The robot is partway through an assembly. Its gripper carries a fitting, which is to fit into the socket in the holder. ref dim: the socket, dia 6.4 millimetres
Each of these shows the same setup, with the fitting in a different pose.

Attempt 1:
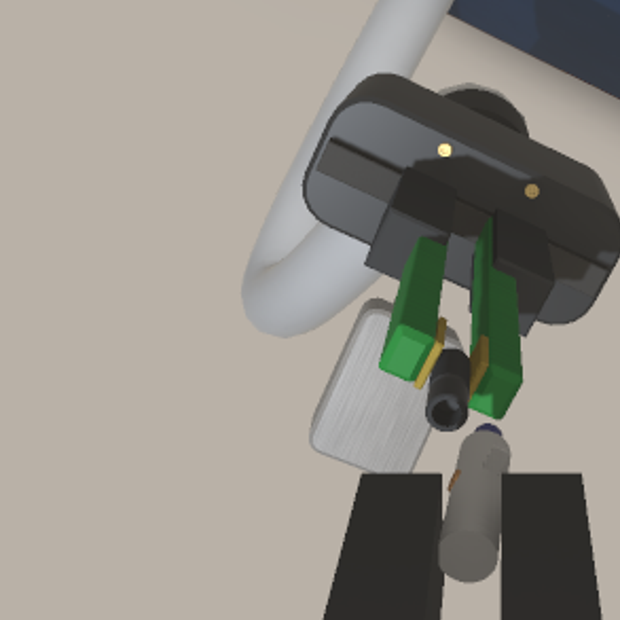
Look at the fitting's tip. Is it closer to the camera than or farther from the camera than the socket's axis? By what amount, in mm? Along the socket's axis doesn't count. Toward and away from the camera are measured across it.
1.9 mm farther

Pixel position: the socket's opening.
[446, 413]

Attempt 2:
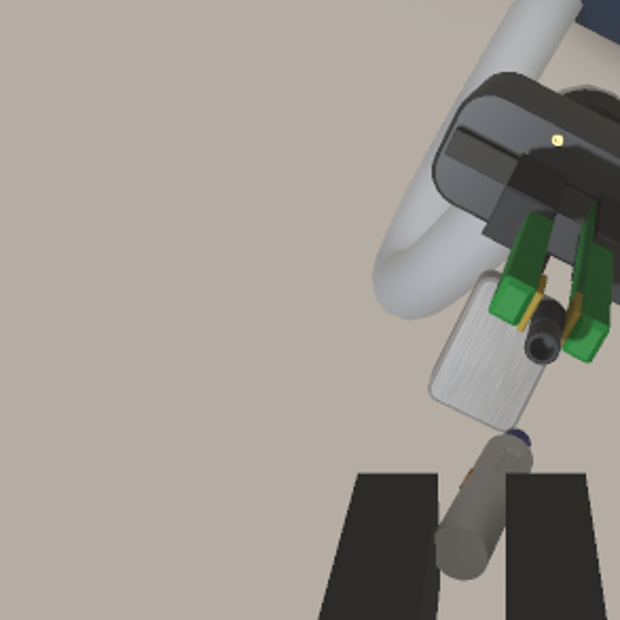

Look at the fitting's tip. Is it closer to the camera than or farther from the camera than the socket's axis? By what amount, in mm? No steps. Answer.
0.5 mm farther

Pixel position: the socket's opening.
[542, 349]

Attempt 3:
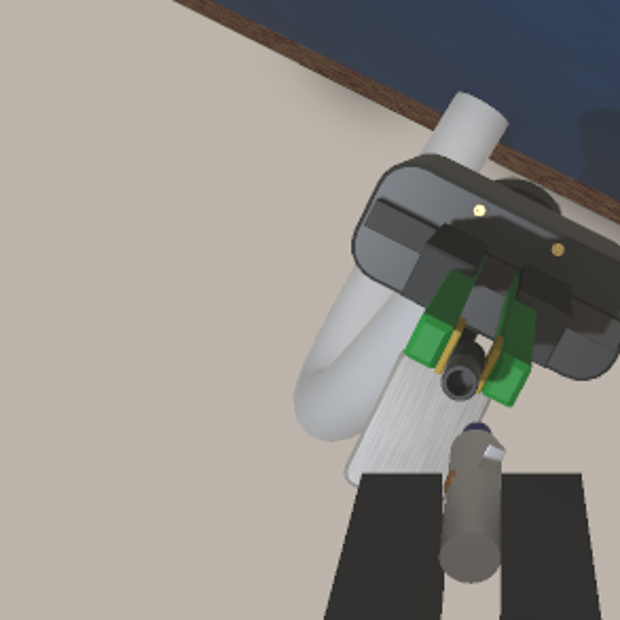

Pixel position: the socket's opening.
[459, 383]

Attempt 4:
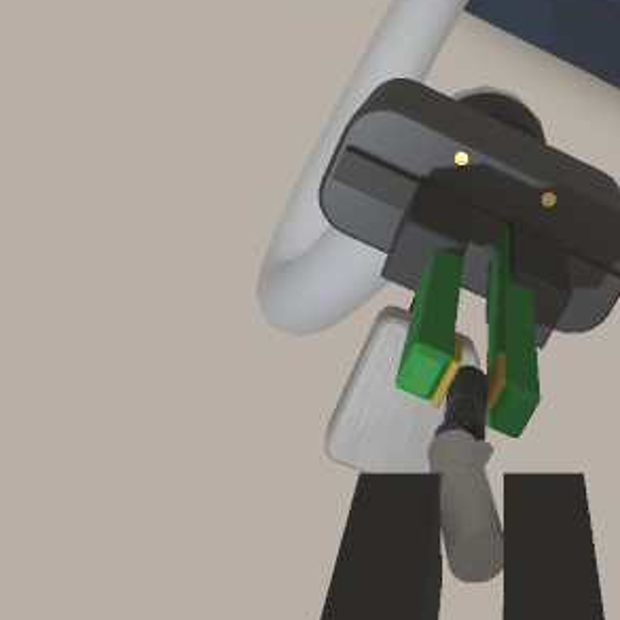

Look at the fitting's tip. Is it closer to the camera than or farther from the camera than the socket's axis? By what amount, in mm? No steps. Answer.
1.6 mm closer

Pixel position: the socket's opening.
[463, 434]

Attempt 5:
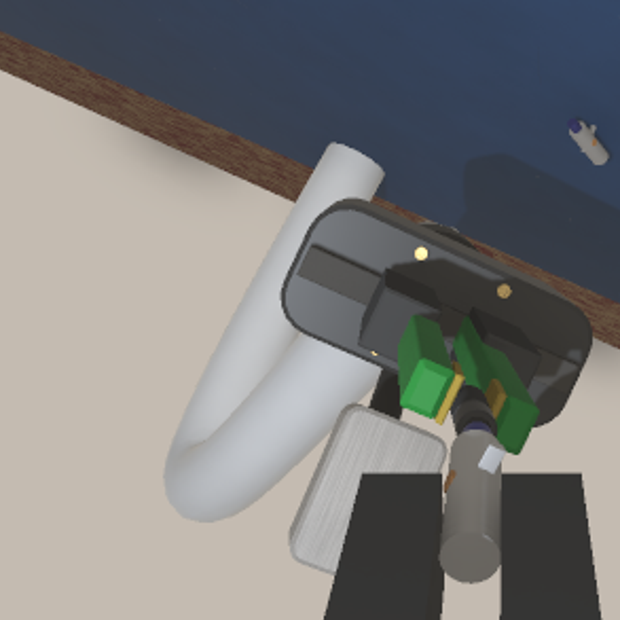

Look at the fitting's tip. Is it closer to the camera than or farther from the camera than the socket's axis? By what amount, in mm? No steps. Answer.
2.9 mm closer

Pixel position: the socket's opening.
[477, 431]
